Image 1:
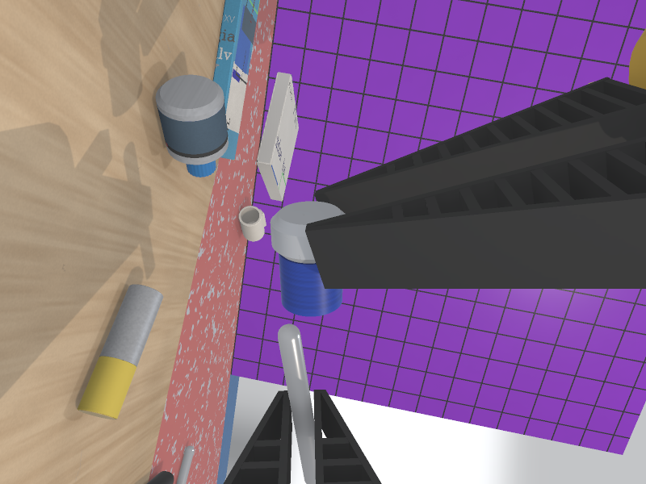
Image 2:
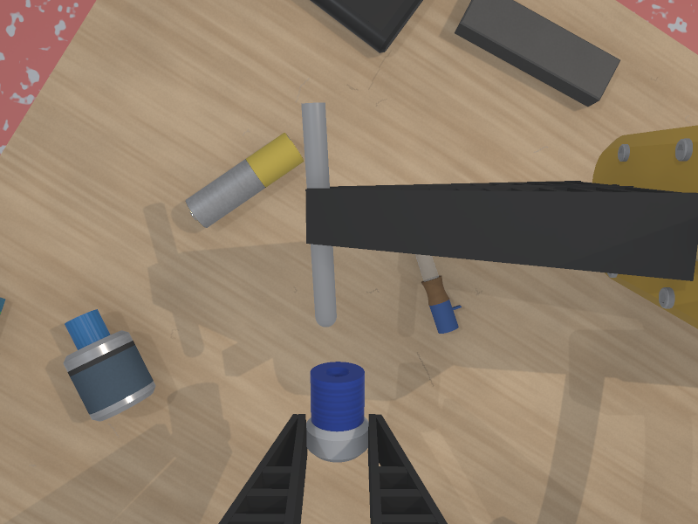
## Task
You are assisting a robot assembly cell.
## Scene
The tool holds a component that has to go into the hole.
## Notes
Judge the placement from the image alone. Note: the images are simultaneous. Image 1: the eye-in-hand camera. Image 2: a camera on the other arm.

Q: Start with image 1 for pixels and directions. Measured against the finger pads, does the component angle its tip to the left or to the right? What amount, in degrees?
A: 5 degrees left
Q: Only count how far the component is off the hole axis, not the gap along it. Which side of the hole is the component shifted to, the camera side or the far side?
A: The far side, 4 mm.
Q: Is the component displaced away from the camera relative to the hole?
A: Yes
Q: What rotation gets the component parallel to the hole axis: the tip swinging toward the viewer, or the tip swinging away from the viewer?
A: away
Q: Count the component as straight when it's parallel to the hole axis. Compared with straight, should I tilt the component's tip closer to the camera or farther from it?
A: Farther from the camera.
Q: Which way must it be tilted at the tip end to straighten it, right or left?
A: right
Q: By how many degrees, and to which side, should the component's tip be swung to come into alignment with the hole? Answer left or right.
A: 5 degrees, right
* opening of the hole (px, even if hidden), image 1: (312,299)
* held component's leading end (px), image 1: (287,326)
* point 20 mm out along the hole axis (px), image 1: (313,361)
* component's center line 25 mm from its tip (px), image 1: (299,393)
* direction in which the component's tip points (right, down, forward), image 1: [-0.10, -0.88, -0.47]
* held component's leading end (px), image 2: (326,326)
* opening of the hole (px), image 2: (337,371)
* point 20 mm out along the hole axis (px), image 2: (337,304)
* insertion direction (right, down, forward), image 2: [0.00, 0.98, 0.18]
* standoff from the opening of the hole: 11 mm
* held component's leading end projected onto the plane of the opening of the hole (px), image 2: (326,362)
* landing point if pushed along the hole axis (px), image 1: (285,291)
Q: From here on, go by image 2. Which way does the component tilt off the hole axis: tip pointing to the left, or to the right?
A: right
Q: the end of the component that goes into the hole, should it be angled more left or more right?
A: left
